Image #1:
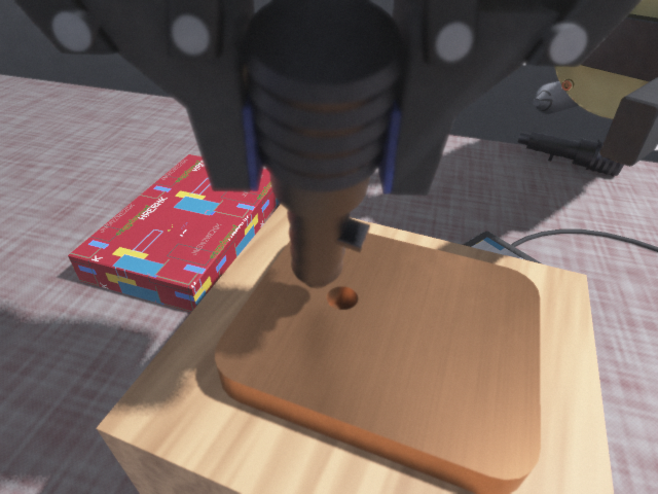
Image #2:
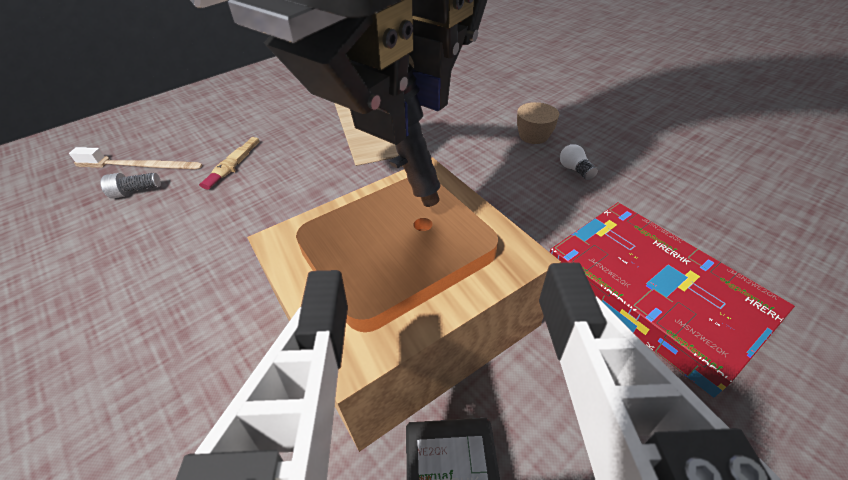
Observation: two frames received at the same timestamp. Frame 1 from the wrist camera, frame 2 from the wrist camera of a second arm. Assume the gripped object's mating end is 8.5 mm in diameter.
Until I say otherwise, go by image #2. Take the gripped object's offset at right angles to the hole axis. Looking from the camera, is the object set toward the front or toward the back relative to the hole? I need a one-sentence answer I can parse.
It is set toward the back.

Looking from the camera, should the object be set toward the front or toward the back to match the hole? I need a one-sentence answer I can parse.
It should be set toward the front.

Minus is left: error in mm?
4.5 mm

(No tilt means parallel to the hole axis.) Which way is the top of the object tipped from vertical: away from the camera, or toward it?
away

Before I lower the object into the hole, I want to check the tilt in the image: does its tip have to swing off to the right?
No

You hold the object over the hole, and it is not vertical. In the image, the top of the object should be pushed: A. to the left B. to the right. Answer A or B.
B
